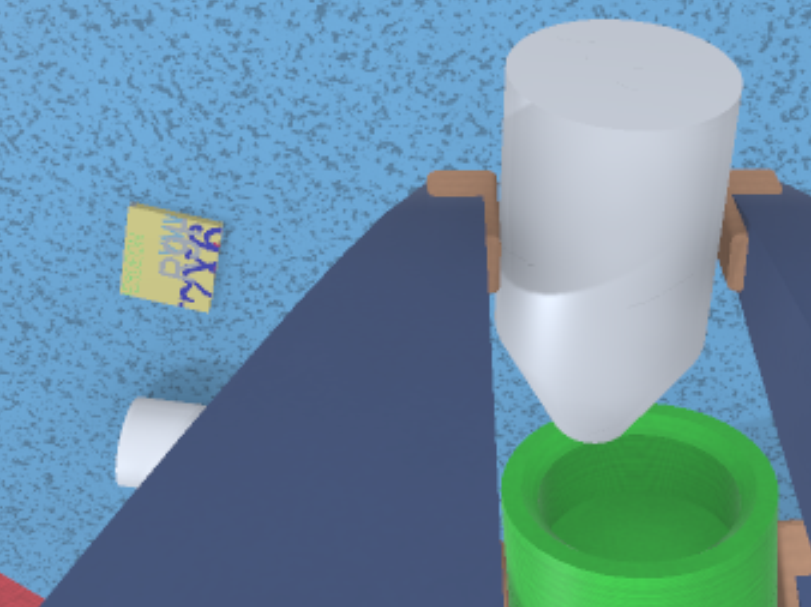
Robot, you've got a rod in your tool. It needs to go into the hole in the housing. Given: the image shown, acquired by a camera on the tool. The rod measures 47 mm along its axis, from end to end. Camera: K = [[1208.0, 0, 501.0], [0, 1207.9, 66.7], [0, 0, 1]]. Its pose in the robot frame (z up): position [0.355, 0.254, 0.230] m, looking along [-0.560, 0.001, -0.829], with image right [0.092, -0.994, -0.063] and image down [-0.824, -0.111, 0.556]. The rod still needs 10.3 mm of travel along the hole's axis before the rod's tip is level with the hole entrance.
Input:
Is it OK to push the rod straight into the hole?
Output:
No. Swing the rod's rear end 6° left and 10° away from the camera, pivoting on its leading end. Move the rod 5.4 mm right and 1.0 mm away from the camera. Then push it straight in.
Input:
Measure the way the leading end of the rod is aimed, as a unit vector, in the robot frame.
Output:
[-0.99, -0.06, 0.11]
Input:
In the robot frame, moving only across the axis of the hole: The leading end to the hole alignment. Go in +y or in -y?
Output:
-y
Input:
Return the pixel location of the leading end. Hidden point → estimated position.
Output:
[590, 414]
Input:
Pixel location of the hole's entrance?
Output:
[637, 481]
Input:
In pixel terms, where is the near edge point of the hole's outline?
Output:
[642, 550]
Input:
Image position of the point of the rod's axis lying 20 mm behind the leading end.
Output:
[603, 281]
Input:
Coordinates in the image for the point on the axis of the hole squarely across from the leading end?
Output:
[635, 409]
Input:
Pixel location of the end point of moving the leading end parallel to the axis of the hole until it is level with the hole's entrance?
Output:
[593, 486]
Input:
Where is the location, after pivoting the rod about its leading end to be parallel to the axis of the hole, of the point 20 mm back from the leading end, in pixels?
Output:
[584, 265]
